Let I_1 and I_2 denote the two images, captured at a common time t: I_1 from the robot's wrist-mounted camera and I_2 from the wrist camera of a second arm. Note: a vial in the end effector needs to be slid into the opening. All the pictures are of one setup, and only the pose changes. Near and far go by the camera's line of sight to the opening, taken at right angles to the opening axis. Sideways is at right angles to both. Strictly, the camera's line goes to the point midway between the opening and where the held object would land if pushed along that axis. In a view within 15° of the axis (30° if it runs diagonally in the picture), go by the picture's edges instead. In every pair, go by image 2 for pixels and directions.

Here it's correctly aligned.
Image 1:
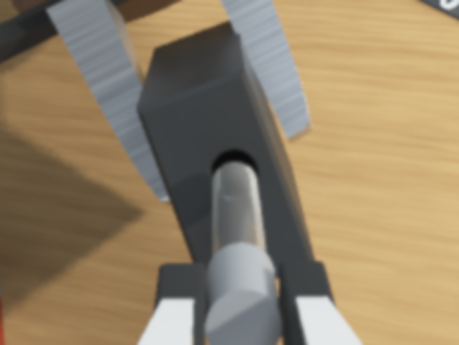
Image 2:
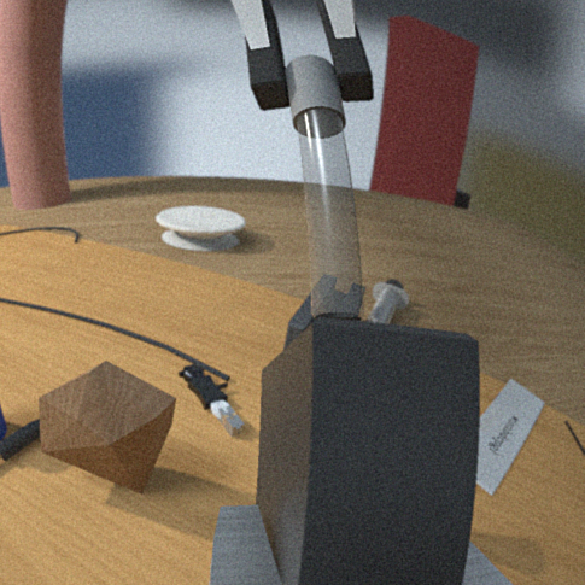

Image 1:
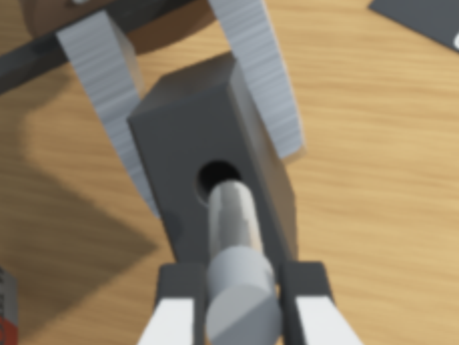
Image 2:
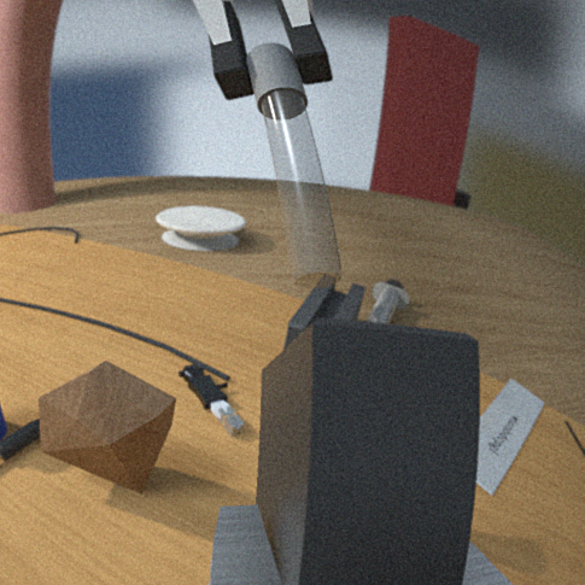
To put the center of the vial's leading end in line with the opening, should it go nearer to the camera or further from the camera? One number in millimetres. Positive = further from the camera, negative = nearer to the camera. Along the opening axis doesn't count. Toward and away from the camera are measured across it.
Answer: -0.5
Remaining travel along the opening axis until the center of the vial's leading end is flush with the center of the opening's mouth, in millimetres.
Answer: 11.7 mm

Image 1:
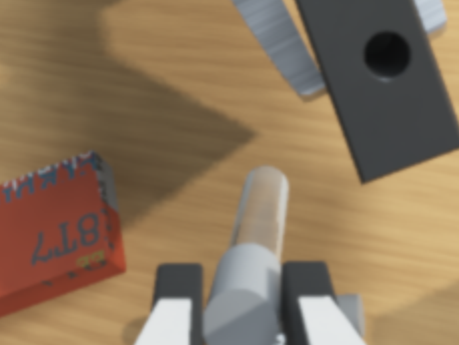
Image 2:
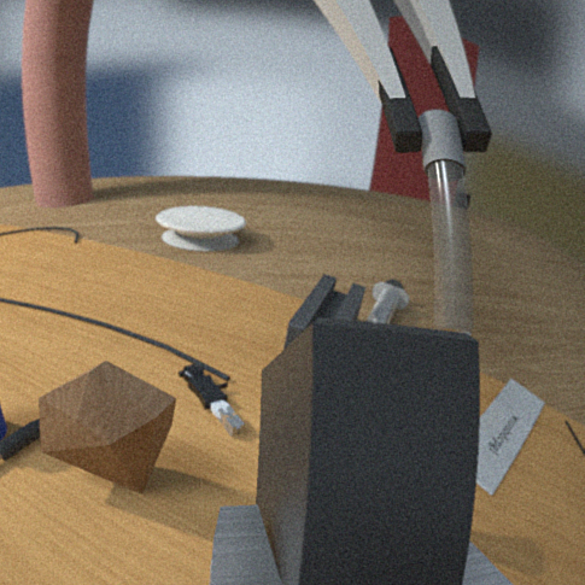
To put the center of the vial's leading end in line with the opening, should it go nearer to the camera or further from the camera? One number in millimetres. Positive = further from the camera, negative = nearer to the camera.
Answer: -27.0
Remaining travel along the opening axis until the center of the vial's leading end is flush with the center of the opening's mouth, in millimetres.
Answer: 8.2 mm

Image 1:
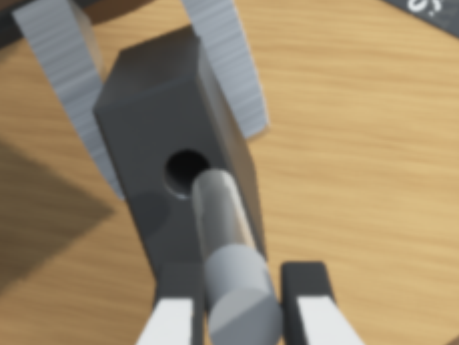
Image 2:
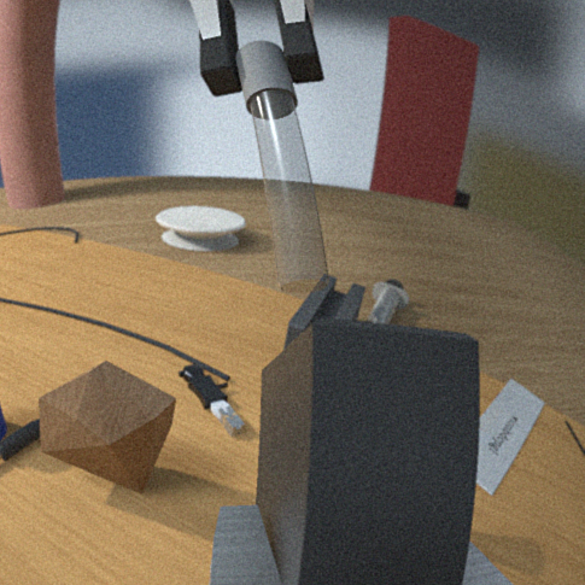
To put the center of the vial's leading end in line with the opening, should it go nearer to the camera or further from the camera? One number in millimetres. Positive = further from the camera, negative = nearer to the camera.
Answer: -0.1
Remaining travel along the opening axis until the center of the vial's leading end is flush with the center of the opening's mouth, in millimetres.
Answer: 10.5 mm

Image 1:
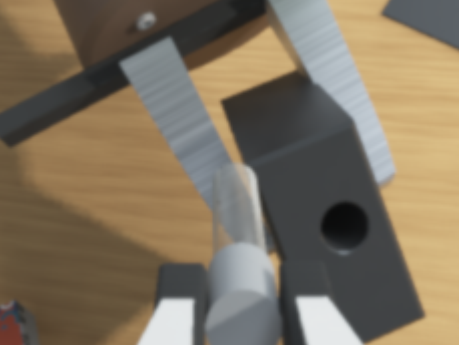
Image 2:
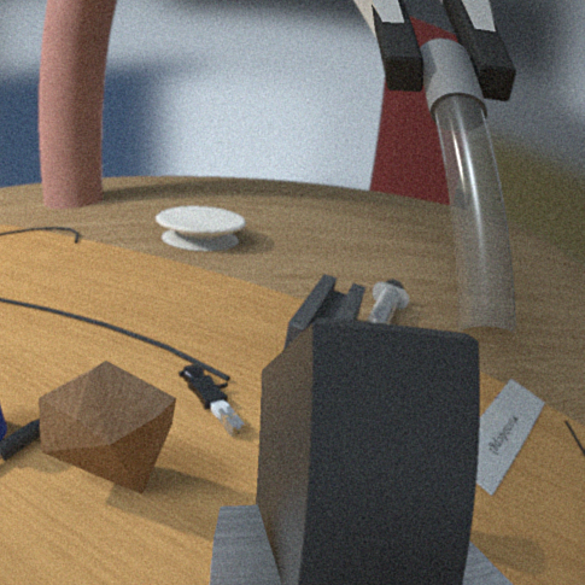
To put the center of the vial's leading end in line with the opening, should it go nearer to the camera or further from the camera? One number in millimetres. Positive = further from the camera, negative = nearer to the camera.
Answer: 7.0
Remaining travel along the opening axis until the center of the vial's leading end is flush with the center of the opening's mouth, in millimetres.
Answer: 0.5 mm
